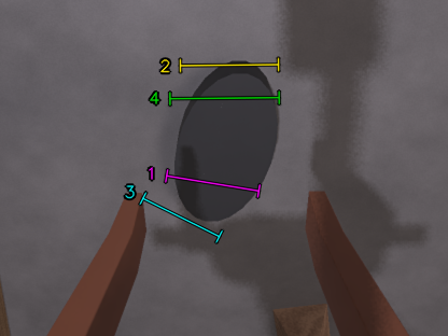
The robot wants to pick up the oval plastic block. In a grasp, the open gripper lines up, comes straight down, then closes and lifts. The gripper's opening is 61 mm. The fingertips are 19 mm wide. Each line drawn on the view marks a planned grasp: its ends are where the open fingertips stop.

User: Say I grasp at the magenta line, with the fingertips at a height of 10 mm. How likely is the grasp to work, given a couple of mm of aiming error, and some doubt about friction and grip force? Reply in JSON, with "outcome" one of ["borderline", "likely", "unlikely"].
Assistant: {"outcome": "likely"}
